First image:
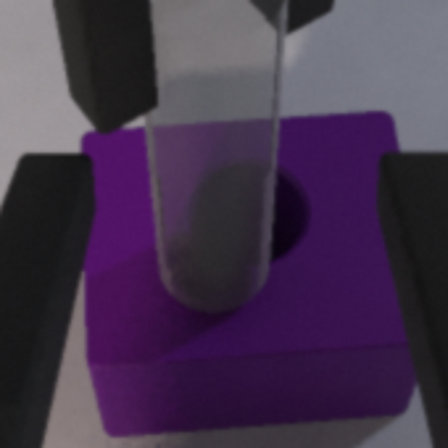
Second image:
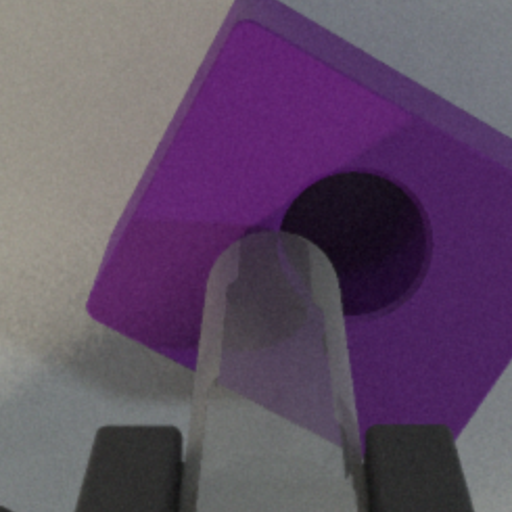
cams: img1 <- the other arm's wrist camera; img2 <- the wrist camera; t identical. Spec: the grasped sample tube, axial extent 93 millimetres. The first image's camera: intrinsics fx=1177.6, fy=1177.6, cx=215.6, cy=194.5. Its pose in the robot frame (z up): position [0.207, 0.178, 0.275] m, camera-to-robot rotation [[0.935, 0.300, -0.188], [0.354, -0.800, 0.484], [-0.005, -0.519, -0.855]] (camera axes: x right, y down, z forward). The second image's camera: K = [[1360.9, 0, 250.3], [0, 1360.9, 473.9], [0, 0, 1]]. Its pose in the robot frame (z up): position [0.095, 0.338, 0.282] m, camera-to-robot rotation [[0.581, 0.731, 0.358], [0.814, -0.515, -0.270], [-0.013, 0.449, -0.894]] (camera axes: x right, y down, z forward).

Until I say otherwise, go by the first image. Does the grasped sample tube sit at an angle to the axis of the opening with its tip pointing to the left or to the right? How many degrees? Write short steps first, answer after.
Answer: Tip at [214, 264]
50 mm back along its center line: [212, 137]
If it were straight, that would be at [212, 137]
The difference has a component of 0.0 px to the left
At about 5.43 px/mm, that's 0.0 / 5.43 = 0.0 mm
Its back end leans asin(0.0 / 50) = 0° that way
=> 0°
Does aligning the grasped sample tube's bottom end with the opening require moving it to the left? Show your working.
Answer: Tip at [214, 264], opening at [246, 211]
Gap along the axis ≈ 2.0 mm
Pushed straight in, it lands at [214, 268]
Its miss has a component of 31.7 px to the left
Scale that way ≈ 4.44 px/mm
Offset = 31.7 / 4.44 = 7.1 mm
=> No
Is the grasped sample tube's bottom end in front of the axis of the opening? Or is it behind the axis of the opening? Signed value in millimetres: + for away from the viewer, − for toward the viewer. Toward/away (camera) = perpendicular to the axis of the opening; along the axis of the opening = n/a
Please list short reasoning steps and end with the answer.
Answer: The first image: tip at [214, 264], opening at [246, 211]
The second image: tip at [272, 293], opening at [351, 247]
Let g be the gap along the axis, d the offset away from the first image's camera, and s the offset to the right in the first image
s ≈ -7.1 mm
In the first image it looks -11.9 mm out along the axis: 0.51 g + 0.86 d + 0.02 s = -11.9
In the second image it looks 5.5 mm out along the axis: 0.3 g - 0.66 d + 0.69 s = 5.5
Solving: g = 2.0 mm, d = -14.9 mm
=> -14.9
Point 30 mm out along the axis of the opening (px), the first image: [248, 137]
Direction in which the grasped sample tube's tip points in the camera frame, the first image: [0.00, 0.52, 0.85]
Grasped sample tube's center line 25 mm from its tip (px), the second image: [272, 343]
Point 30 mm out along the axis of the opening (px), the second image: [361, 303]
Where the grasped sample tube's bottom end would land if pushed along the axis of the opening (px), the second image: [272, 290]
